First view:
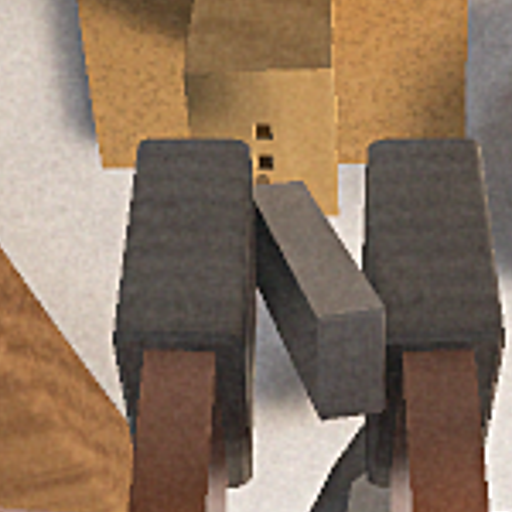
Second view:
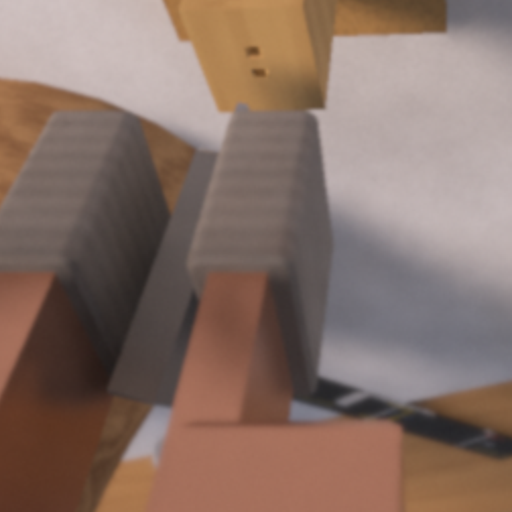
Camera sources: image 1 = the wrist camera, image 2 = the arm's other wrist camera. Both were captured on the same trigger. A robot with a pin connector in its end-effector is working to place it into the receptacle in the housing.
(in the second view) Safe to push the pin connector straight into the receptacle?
Not yet. Swing the pin connector's back end 8 degrees to the right and 19 degrees toward the viewer, pivoting on its tip. Roll it 2 degrees anticlockwise, as seen from its back end. Then push it straight in.
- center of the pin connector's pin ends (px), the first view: [261, 199]
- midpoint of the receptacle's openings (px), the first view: [263, 147]
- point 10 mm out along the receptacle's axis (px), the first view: [259, 217]
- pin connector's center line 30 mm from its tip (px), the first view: [351, 363]
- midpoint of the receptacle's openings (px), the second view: [257, 63]
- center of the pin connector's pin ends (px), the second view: [247, 112]
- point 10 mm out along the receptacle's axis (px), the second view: [244, 132]
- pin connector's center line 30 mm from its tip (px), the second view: [148, 396]
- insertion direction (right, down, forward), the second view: [0.00, -0.79, 0.61]
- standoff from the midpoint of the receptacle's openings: 0.0074 m
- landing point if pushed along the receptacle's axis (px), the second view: [256, 62]
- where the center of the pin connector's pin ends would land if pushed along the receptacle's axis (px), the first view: [263, 149]

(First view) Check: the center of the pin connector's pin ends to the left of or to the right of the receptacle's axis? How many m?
0.0000 m

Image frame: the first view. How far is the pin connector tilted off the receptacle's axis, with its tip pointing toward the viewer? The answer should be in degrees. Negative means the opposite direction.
-17

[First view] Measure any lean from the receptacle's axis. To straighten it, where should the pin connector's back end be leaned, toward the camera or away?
It should be leaned away from the camera.
